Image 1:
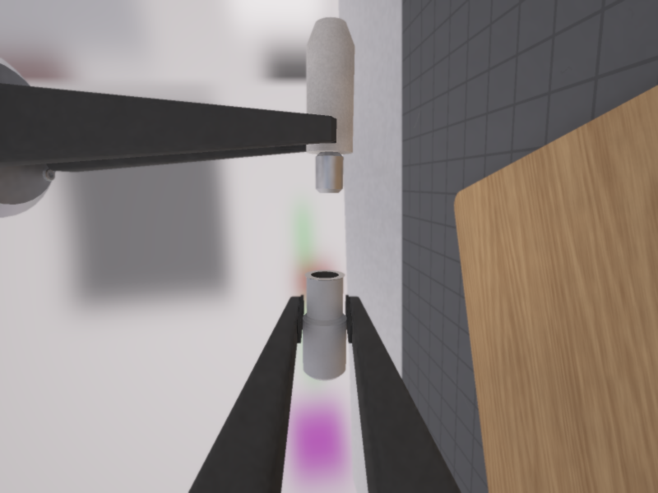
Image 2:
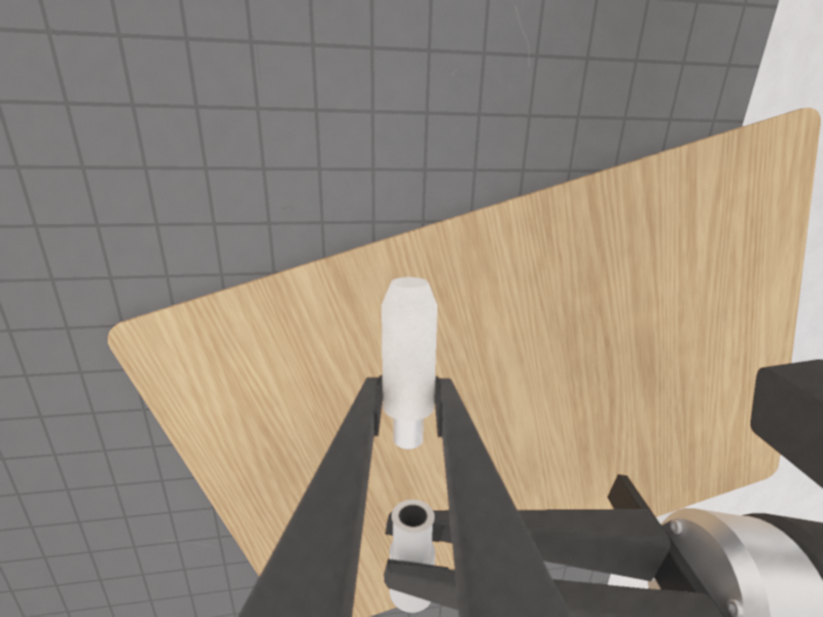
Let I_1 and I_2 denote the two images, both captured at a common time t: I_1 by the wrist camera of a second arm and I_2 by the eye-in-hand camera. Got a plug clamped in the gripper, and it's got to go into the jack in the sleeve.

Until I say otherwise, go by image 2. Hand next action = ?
Shift the plug 2.0 mm right and 1.3 mm to the near side. Then slide it straight in.
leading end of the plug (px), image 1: (329, 192)
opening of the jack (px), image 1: (324, 274)
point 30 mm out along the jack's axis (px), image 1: (325, 192)
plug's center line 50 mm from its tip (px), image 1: (330, 41)
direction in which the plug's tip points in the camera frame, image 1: [-0.01, 0.99, 0.17]
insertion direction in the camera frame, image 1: [-0.01, 0.99, 0.17]
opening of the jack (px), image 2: (413, 515)
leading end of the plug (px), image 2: (408, 442)
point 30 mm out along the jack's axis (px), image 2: (414, 444)
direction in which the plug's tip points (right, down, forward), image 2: [-0.01, 0.94, 0.34]
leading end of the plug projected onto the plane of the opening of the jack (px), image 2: (407, 512)
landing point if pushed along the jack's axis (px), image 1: (328, 273)
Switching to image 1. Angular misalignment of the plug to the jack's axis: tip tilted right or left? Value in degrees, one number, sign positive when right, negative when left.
0
